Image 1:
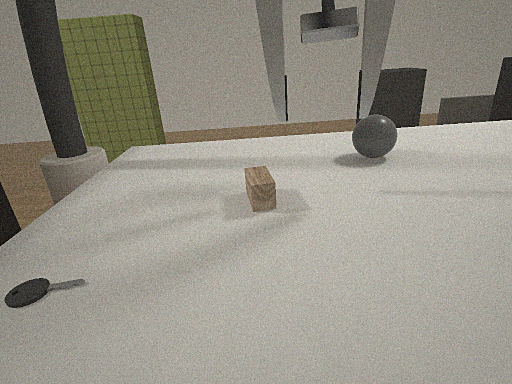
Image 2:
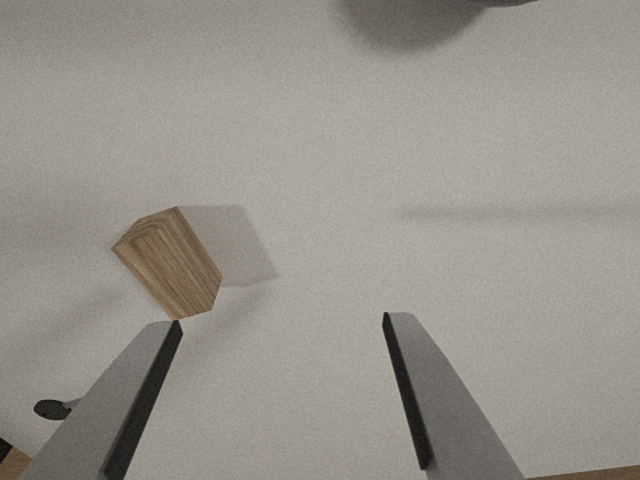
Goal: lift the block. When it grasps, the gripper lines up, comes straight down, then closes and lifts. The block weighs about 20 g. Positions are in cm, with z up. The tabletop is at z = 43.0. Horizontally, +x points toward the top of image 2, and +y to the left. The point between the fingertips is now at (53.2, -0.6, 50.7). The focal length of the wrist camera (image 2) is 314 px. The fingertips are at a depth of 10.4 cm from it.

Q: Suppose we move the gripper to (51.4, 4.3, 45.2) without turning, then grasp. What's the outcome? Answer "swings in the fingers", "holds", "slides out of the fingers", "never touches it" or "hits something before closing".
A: holds

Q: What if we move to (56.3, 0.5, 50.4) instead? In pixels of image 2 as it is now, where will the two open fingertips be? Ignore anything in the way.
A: (118, 240) and (352, 233)

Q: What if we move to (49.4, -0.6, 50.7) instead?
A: (204, 393) and (372, 386)

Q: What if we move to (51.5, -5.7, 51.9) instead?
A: (338, 383) and (535, 374)

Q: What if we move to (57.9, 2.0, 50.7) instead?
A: (28, 194) and (300, 188)

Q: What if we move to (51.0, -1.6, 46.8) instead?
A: (241, 294) and (381, 289)
